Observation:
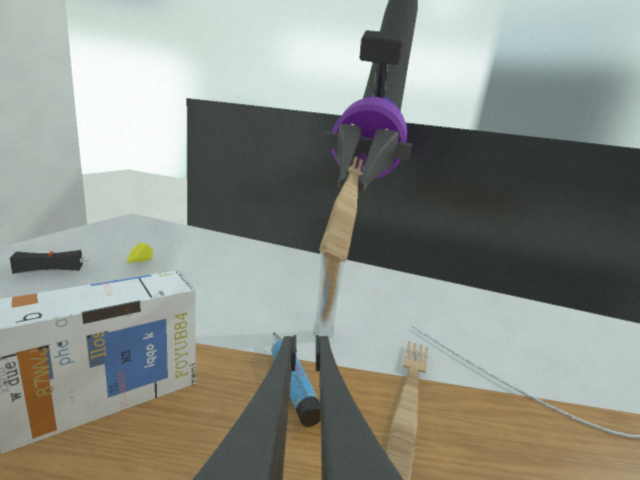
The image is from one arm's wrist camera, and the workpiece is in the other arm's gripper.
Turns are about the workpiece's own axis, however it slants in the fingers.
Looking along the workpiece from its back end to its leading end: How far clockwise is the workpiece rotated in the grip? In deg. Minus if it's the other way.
-20
